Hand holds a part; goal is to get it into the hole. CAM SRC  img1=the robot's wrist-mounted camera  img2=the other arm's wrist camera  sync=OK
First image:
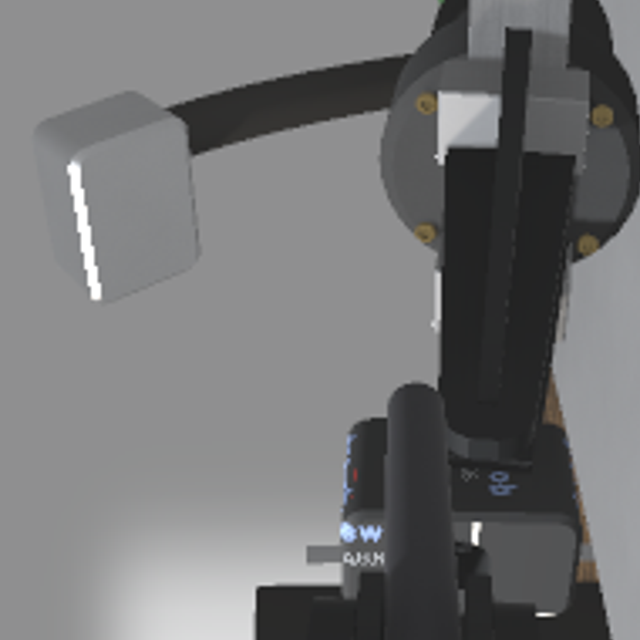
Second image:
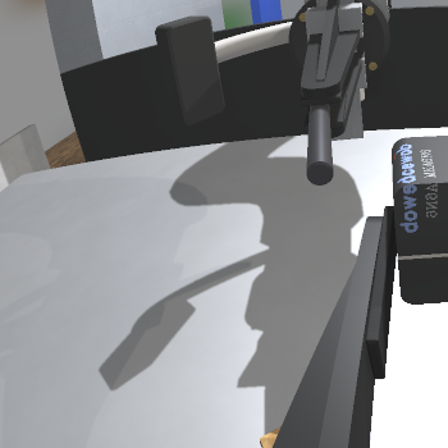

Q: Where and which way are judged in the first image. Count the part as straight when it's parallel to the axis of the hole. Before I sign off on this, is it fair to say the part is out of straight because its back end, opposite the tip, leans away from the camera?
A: No

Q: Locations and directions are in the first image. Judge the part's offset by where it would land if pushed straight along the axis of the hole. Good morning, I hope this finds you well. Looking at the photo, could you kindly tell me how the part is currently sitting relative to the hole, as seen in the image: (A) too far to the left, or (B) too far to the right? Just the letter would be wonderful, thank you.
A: A

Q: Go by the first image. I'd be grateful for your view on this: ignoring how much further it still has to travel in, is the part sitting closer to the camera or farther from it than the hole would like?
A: closer
